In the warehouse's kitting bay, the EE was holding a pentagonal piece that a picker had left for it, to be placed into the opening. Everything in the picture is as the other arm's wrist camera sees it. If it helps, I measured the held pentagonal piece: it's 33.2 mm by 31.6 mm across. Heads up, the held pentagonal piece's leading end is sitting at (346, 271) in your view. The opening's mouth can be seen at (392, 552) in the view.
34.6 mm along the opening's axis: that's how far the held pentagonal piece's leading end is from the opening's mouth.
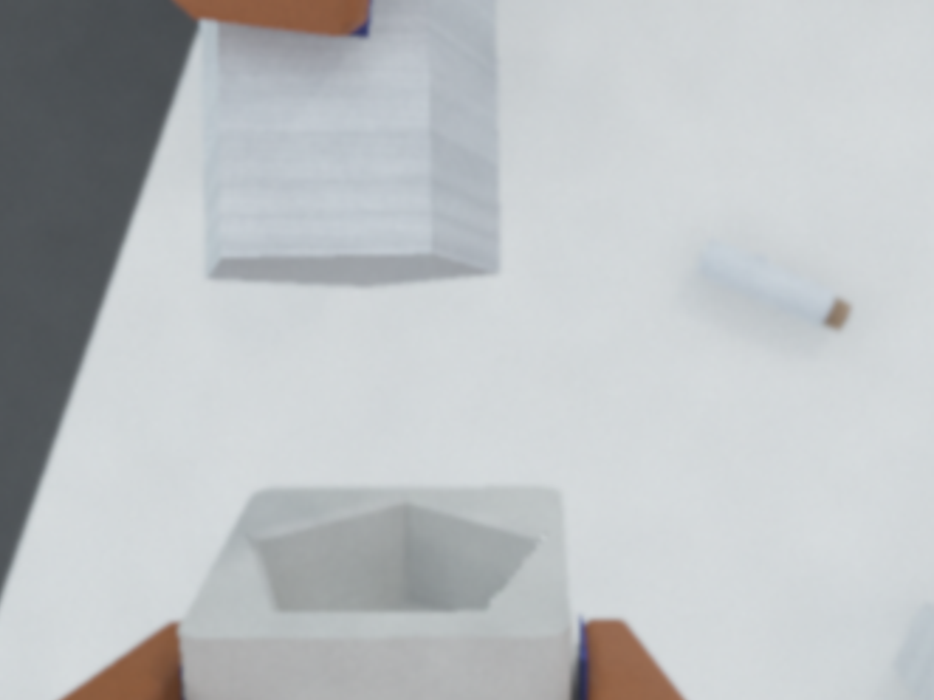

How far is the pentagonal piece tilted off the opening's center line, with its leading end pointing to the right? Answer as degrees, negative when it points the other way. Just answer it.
-1
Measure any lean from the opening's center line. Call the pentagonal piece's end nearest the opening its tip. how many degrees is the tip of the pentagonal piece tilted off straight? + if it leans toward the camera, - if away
+19°
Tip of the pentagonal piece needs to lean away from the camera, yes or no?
Yes
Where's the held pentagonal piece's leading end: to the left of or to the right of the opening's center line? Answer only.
Left
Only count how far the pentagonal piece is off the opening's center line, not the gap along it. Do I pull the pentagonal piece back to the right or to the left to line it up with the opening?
right
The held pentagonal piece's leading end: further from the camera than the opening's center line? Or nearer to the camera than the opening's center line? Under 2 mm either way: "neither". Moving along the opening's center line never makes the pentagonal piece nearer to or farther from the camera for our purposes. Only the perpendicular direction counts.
Nearer
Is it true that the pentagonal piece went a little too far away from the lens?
No
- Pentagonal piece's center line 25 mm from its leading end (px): (342, 40)
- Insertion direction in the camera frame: [0.00, 0.95, 0.30]
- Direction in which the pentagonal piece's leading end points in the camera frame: [0.02, 1.00, -0.01]
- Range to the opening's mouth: 16.1 cm
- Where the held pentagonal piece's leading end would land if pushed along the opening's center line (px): (360, 564)
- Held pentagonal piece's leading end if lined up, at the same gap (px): (381, 264)
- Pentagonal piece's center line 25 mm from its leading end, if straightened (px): (335, 31)
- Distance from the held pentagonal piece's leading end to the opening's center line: 4.9 mm
